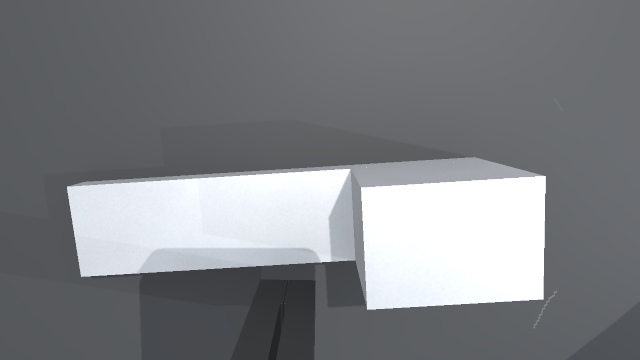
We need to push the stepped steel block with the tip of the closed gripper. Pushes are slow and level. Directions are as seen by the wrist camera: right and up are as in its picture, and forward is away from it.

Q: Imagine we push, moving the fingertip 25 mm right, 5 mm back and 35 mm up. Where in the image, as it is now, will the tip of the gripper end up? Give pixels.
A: (366, 201)

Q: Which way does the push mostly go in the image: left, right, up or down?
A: up

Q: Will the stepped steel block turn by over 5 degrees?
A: No.
